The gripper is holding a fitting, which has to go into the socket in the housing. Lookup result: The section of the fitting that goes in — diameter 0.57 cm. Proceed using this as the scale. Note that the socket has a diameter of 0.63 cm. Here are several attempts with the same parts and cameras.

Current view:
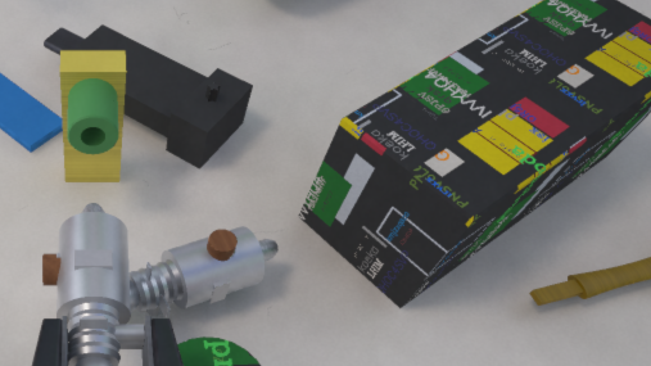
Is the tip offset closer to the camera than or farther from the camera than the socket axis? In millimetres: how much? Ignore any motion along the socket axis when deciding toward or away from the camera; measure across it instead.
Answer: 0.0 mm

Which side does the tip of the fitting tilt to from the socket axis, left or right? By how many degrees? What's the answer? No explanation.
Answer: 0 degrees

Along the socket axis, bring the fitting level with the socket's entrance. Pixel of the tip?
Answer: (92, 136)

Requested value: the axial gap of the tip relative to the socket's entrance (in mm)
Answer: 23.1 mm

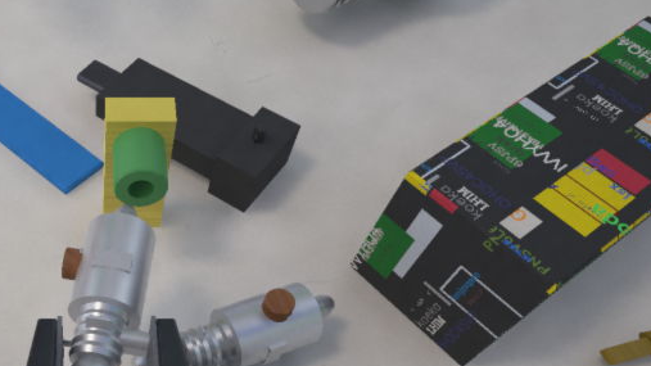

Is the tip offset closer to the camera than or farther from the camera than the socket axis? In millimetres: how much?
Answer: farther, 0.3 mm

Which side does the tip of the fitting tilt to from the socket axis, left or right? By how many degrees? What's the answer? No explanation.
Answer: right, 11 degrees

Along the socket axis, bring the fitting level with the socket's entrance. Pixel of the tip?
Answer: (126, 191)

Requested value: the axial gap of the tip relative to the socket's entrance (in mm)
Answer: 5.6 mm

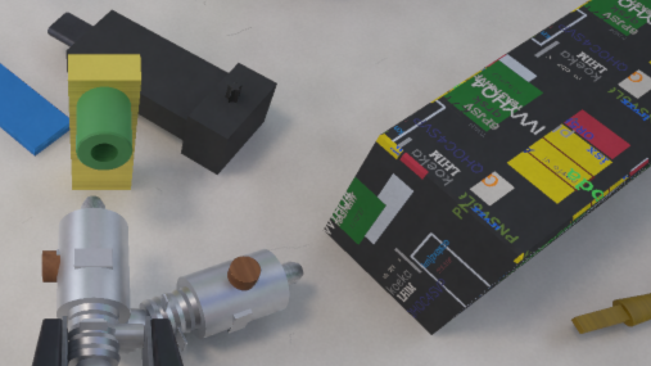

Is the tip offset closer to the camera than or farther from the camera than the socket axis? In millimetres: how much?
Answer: farther, 5.2 mm

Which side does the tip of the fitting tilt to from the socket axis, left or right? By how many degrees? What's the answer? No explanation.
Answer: 0 degrees

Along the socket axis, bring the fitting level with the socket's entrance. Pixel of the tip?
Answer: (93, 168)

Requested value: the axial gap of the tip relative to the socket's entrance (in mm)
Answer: 9.4 mm

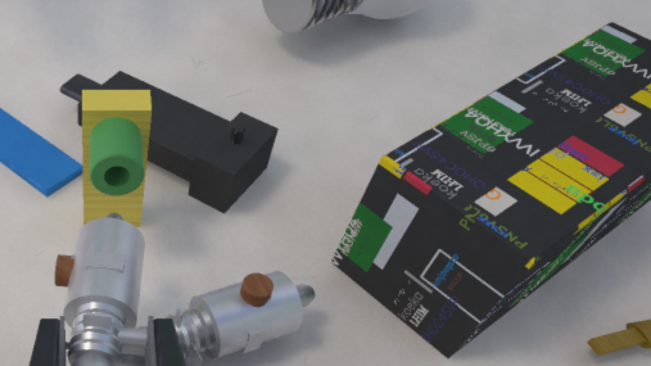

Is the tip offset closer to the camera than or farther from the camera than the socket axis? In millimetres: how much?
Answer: farther, 5.7 mm

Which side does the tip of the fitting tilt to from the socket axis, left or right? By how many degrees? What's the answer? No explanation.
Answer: right, 7 degrees

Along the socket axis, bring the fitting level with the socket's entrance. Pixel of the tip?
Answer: (113, 194)

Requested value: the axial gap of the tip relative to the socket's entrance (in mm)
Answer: 8.1 mm

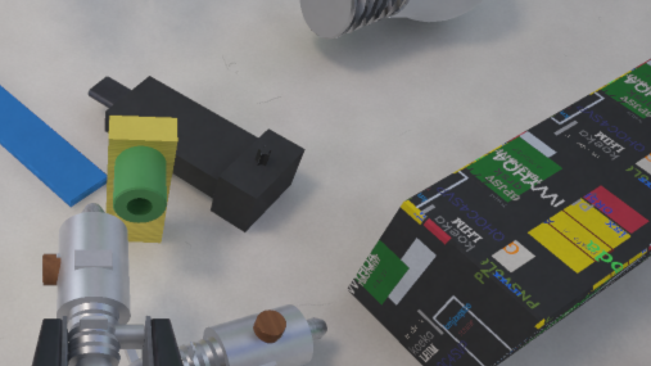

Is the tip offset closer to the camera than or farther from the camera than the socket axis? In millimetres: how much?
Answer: closer, 3.6 mm

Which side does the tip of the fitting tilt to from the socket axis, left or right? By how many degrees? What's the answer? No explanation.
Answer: left, 3 degrees

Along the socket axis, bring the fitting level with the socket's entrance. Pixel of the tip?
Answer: (94, 194)

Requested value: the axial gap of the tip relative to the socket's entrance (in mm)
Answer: 4.0 mm

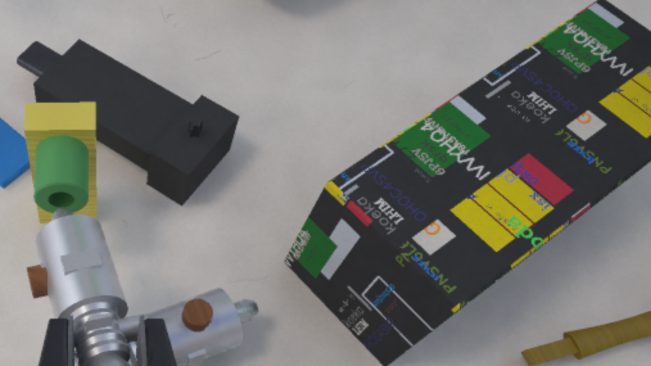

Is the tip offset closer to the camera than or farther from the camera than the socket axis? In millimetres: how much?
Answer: closer, 0.1 mm

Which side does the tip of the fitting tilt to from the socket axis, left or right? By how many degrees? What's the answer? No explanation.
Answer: left, 14 degrees

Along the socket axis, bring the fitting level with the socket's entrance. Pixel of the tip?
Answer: (61, 199)

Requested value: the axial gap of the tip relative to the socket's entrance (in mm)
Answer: 3.7 mm

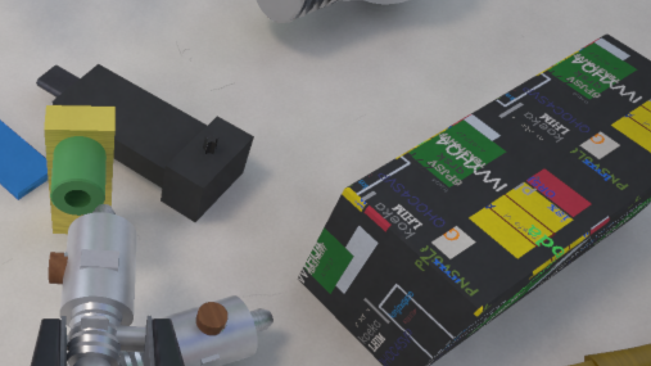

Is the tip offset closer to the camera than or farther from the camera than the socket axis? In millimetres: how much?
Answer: farther, 0.3 mm

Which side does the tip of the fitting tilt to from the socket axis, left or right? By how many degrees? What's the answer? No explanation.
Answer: right, 2 degrees

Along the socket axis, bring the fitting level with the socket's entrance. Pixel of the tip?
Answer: (104, 200)

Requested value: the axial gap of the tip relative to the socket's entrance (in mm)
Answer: 2.6 mm
